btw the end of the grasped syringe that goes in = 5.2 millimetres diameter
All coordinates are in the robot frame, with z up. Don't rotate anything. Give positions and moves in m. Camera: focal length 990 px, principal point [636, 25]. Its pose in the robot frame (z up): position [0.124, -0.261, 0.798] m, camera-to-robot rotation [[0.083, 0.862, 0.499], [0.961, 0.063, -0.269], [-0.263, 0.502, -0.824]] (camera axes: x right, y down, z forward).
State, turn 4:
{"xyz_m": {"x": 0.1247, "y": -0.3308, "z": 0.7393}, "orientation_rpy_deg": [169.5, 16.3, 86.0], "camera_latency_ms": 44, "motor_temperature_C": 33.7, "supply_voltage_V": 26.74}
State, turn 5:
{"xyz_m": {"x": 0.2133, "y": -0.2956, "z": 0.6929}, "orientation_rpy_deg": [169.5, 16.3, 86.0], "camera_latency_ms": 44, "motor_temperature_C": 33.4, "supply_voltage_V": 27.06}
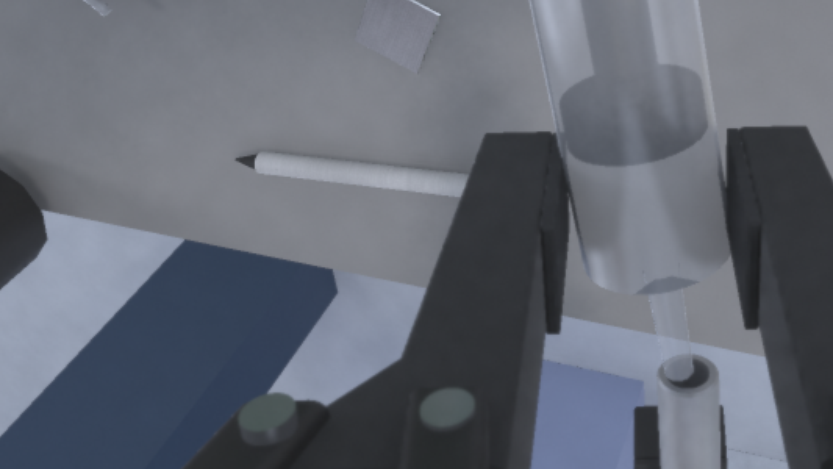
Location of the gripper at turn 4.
{"x": 0.1247, "y": -0.3308, "z": 0.7393}
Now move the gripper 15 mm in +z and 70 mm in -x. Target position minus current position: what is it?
{"x": -0.0700, "y": 0.0000, "z": 0.0150}
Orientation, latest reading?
[169.5, 16.3, 86.0]
